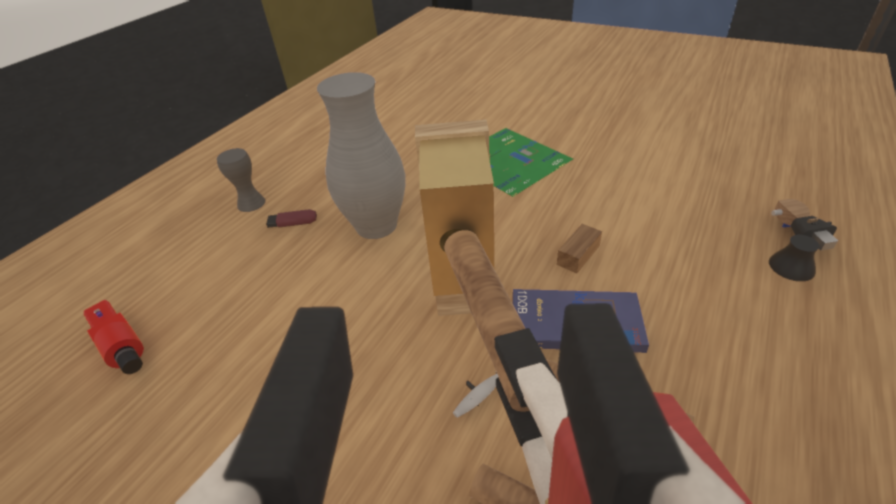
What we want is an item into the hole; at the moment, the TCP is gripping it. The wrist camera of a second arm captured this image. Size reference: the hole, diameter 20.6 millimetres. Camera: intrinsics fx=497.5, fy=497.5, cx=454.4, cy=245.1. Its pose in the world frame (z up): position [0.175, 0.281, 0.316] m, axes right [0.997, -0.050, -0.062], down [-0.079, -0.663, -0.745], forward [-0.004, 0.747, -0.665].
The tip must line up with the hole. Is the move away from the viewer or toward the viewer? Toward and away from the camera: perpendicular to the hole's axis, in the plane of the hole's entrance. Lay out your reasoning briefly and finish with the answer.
Tip at (461, 244), hole at (457, 242)
Gap along the axis ≈ 5.9 mm
Pushed straight in, it lands at (460, 238)
Its miss has a component of 3.8 px toward the viewer
Scale that way ≈ 1.3 px/mm
Offset = 3.8 / 1.3 = 2.9 mm
So: Away

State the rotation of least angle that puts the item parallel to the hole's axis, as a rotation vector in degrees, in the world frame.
[3, 0, -13]

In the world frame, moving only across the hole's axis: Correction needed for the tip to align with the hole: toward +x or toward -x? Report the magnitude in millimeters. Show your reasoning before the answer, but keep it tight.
Move to the right ≈ -2.5 mm, along [1.00, 0.00, 0.01]
Move away from the viewer ≈ 2.9 mm, along [0.01, 0.00, -1.00]
x: -2.5 × 1.0 + 2.9 × 0.01 = -2.5 mm
So: -x, 2.5 mm

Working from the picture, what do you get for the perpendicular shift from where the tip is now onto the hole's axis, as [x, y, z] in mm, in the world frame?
[-2.5, 0.0, -3.0]

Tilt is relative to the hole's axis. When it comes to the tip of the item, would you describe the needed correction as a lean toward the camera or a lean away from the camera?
Toward

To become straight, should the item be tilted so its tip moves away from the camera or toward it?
It should be tilted so its tip moves toward the camera.

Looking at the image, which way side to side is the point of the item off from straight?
Left

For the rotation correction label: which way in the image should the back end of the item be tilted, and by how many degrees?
Left, 13°
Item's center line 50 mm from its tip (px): (489, 304)
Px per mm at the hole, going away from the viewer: 1.3
